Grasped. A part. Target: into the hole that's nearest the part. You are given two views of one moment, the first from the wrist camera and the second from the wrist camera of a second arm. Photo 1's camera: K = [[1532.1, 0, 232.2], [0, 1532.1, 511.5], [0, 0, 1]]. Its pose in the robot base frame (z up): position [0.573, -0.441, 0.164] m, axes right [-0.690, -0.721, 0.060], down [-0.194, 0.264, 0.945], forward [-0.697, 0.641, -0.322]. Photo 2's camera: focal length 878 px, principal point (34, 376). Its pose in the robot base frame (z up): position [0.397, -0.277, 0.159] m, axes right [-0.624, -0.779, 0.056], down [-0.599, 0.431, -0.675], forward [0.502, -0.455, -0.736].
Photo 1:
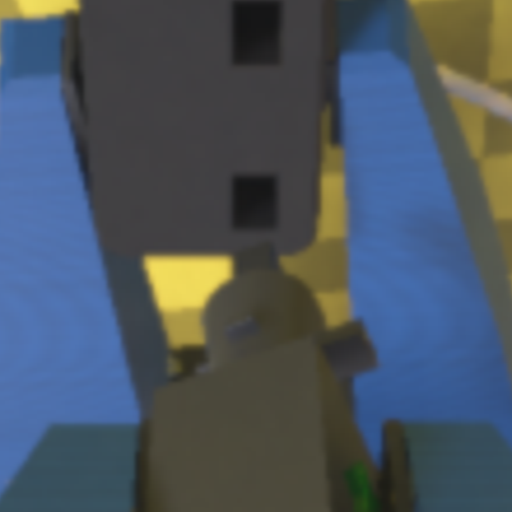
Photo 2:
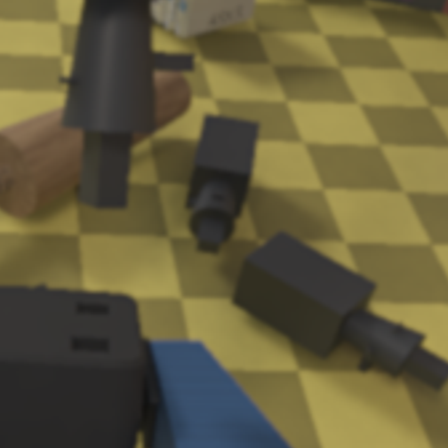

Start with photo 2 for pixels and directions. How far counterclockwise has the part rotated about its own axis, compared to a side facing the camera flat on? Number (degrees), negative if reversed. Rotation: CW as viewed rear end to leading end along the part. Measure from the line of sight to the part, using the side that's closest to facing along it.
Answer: 23
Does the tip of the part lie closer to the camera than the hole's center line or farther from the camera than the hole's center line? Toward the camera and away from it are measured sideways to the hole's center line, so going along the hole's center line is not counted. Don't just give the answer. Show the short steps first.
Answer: Photo 2: leading end at (102, 205), hole at (90, 343)
Photo 1: leading end at (262, 269), hole at (255, 203)
Let g be the gap along the axis, d the offset away from photo 2's camera, and s the offset to the right in photo 2
s ≈ 0.3 mm
In photo 2 it looks 18.5 mm out along the axis: 0.96 g + 0.28 d = 18.5
In photo 1 it looks 6.9 mm out along the axis: 0.51 g - 0.86 d + 0.04 s = 6.9
Solving: g = 18.4 mm, d = 2.9 mm
Final answer: Farther
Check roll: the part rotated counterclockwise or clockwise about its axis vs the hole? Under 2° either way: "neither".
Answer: Counterclockwise
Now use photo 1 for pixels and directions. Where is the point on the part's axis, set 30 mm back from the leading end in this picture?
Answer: (269, 455)
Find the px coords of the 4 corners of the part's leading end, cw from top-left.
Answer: (230, 253), (270, 238), (292, 286), (254, 299)
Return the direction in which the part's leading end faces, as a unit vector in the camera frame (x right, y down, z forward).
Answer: [-0.01, -0.67, 0.74]
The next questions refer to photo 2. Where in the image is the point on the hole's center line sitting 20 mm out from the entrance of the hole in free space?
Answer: (101, 196)
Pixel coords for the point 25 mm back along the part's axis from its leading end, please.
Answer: (117, 4)
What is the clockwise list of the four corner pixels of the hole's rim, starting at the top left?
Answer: (72, 335), (109, 337), (109, 352), (70, 349)
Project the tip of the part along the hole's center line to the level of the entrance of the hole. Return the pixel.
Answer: (92, 337)
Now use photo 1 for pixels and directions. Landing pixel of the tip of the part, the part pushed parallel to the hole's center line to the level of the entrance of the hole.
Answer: (258, 179)
